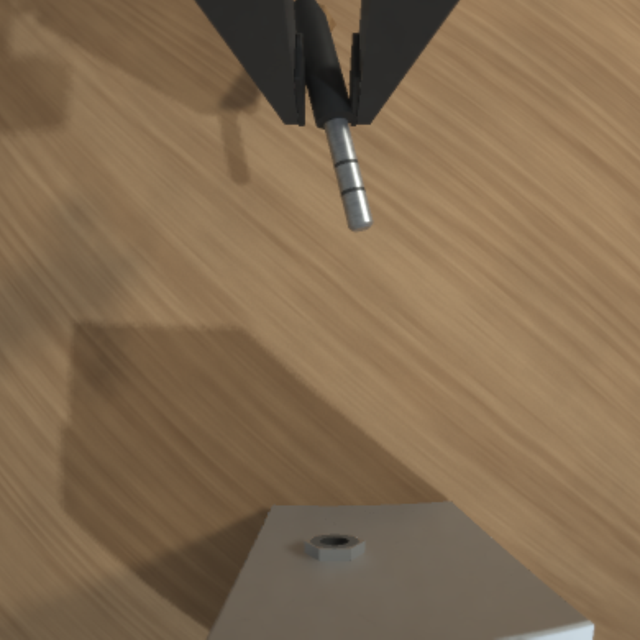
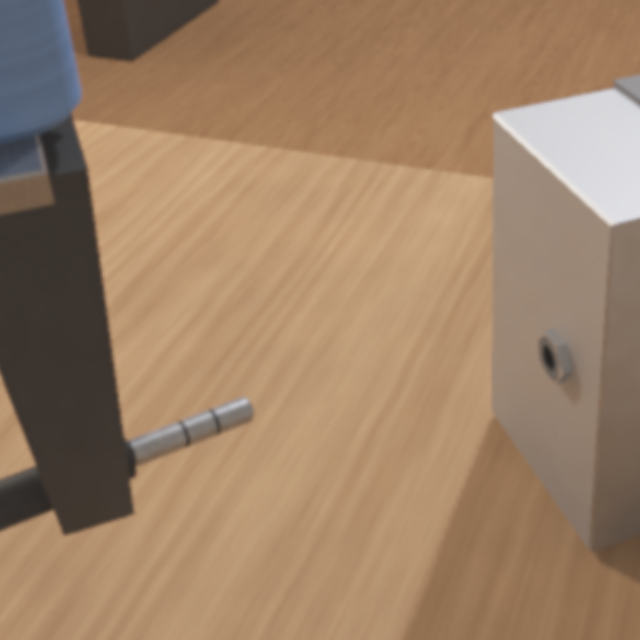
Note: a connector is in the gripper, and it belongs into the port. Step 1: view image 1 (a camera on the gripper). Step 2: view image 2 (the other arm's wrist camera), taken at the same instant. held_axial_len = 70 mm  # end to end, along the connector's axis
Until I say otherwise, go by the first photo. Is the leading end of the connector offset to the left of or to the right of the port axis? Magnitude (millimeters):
7 mm right

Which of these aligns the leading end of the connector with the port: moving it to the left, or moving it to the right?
left

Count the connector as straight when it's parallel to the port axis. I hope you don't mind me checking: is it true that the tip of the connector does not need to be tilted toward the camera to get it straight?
No

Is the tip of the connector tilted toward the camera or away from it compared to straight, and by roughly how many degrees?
Away from the camera, 4°

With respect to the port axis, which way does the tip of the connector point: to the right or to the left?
right

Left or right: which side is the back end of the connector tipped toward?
Left

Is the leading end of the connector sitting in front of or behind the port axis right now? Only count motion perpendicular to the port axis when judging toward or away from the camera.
in front

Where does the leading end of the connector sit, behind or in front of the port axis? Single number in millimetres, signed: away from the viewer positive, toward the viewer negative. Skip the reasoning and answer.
-6
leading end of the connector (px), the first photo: [361, 229]
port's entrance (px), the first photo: [334, 541]
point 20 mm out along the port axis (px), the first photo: [334, 464]
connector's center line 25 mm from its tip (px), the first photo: [339, 137]
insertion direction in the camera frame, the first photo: [0.00, 0.96, -0.27]
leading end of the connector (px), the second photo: [250, 408]
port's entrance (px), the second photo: [548, 358]
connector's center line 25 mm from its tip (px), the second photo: [149, 447]
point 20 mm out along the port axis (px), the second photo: [479, 378]
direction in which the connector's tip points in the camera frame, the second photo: [0.80, -0.24, 0.56]
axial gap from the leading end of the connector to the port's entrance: 77 mm
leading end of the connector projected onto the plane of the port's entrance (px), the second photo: [537, 326]
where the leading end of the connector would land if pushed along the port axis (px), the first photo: [363, 547]
